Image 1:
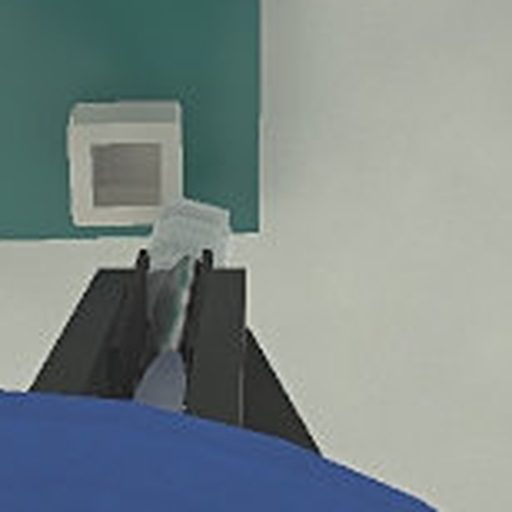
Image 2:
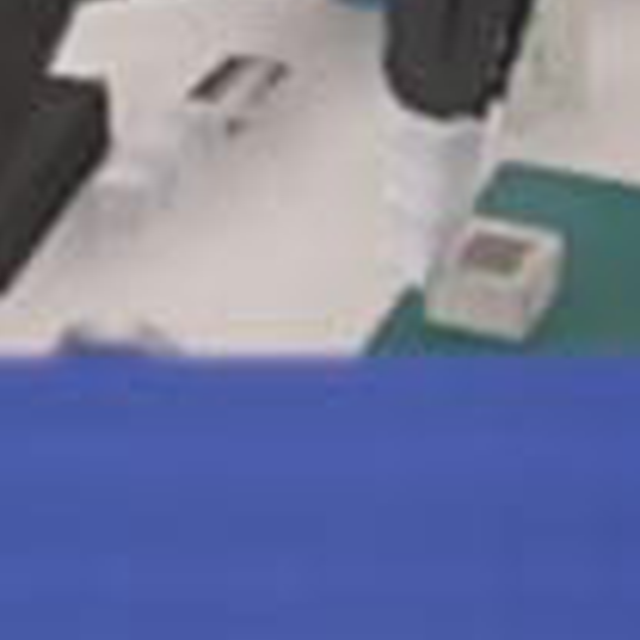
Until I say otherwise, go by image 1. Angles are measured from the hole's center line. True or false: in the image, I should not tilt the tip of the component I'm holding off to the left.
False
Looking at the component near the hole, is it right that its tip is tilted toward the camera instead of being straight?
No
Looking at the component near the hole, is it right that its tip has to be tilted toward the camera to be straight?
Yes
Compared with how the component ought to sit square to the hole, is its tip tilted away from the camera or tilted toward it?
Away from the camera
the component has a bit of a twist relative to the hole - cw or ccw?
cw
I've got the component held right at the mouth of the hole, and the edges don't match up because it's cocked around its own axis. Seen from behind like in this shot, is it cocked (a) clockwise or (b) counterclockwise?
a
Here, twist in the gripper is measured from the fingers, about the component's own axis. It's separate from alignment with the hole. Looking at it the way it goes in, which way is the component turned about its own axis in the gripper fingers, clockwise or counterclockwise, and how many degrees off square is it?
16° clockwise
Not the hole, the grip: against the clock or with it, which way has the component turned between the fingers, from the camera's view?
with
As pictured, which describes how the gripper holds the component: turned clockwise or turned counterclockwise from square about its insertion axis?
It's held turned clockwise from square.
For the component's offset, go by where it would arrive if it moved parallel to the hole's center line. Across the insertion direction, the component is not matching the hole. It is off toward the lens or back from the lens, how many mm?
Back from the lens, 8.0 mm.
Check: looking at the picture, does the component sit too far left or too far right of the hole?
Too far right
